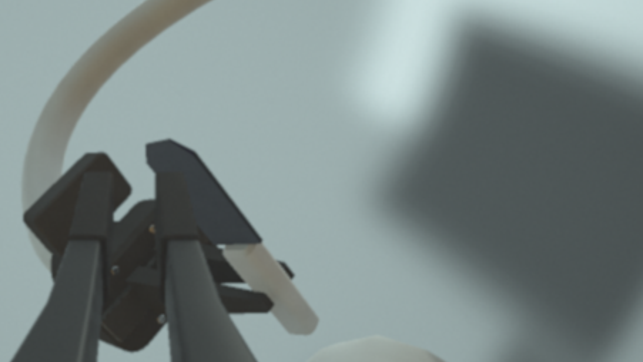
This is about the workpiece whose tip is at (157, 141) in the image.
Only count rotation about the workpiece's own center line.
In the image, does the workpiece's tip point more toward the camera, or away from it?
Toward
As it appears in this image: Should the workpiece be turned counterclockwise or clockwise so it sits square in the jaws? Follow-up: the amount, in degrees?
10° clockwise
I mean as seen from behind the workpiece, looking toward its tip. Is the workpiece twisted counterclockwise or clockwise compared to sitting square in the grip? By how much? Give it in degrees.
10° clockwise
